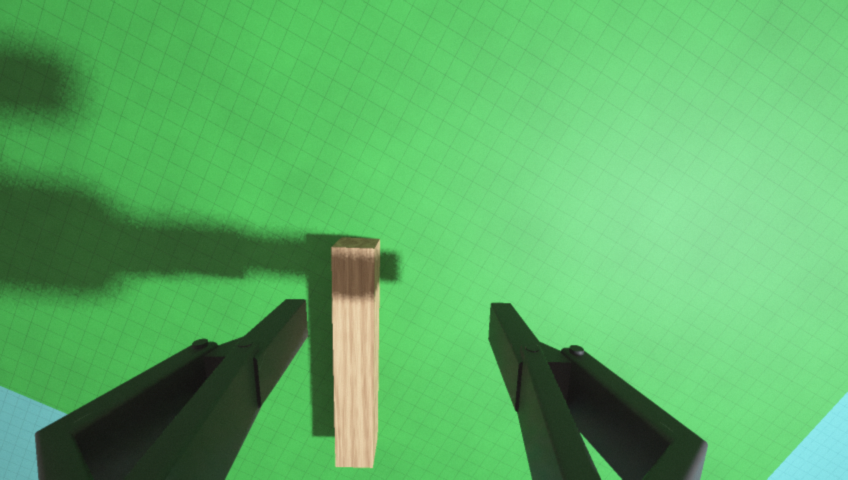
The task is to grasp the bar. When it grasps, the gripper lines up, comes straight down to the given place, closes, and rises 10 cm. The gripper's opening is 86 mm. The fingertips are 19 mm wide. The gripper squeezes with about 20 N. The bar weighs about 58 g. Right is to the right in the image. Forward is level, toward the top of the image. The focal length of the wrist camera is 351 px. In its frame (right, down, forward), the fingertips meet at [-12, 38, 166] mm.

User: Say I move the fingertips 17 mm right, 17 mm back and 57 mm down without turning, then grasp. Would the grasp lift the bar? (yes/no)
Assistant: no

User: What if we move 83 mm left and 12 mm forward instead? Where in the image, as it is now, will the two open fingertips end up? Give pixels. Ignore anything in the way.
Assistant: [125, 295] and [311, 298]

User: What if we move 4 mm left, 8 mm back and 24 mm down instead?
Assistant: [314, 312] and [472, 315]

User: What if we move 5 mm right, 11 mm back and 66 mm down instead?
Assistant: [347, 289] and [477, 292]
